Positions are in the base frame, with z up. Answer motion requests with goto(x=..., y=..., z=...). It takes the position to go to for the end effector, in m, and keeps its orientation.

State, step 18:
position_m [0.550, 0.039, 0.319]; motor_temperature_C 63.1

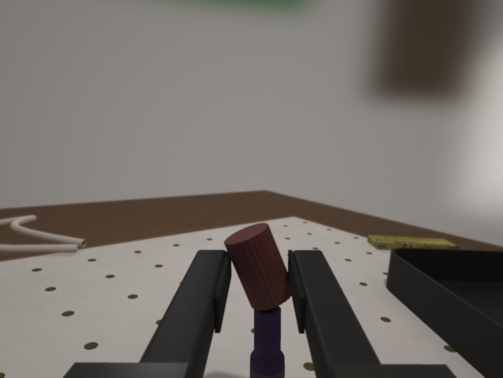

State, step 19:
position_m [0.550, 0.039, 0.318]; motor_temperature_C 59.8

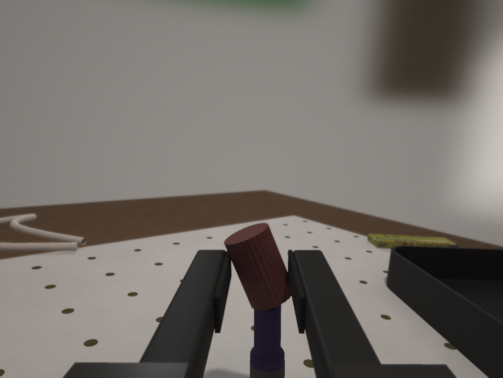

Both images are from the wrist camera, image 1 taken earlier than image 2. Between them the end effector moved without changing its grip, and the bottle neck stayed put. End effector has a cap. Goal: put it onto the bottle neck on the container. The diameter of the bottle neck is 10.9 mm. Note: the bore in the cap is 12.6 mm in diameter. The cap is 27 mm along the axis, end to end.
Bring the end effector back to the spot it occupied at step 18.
goto(x=0.550, y=0.039, z=0.319)
